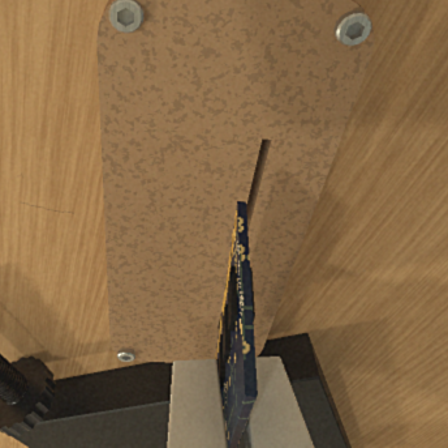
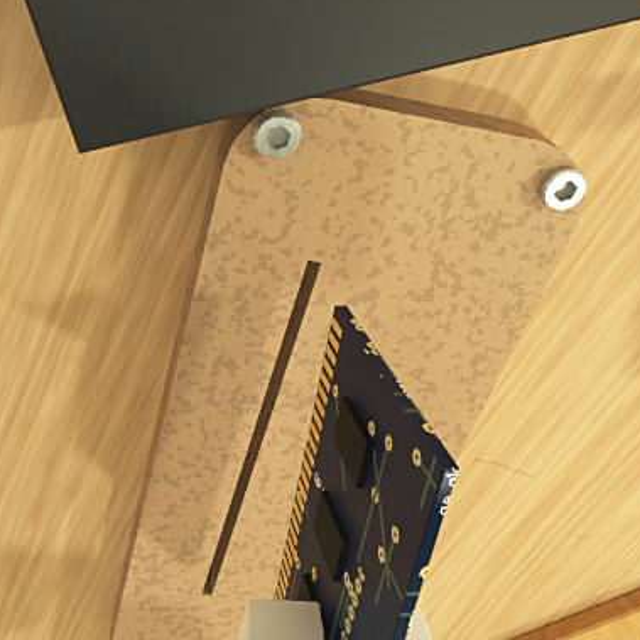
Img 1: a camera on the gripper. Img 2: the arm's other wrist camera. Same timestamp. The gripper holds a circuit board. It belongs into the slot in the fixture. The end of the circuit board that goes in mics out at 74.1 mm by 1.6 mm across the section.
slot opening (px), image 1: [239, 252]
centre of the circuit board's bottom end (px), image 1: [226, 298]
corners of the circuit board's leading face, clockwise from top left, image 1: [236, 205], [245, 206], [220, 355], [215, 354]
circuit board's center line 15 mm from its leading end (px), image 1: [227, 367]
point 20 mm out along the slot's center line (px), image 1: [250, 324]
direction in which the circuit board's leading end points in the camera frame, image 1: [0.09, -0.68, 0.73]
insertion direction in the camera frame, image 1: [0.01, -0.58, 0.81]
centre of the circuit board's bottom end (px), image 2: [293, 527]
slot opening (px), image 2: [252, 453]
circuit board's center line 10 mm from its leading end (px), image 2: [312, 584]
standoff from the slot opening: 13.7 mm
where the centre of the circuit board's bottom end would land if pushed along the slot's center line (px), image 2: [280, 456]
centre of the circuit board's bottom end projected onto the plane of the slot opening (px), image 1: [221, 251]
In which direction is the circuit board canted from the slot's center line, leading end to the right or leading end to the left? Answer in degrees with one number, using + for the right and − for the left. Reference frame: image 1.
5.8
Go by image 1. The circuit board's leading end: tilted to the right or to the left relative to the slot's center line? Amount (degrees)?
right, 5.8 deg
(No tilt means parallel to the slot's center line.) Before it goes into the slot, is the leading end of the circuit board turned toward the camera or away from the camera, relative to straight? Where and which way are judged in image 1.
toward
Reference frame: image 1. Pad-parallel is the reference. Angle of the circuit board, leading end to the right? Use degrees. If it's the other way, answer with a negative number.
7.2
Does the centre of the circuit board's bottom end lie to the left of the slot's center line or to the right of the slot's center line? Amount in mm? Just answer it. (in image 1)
left, 4.6 mm
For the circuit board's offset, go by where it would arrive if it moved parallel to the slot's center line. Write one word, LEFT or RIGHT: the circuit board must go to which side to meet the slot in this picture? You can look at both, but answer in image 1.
RIGHT
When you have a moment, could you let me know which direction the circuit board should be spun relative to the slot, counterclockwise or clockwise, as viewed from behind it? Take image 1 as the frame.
Clockwise
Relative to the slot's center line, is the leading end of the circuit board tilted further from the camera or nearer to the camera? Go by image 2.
further
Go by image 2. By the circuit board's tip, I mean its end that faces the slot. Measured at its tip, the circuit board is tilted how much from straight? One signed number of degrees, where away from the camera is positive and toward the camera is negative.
+5.3°
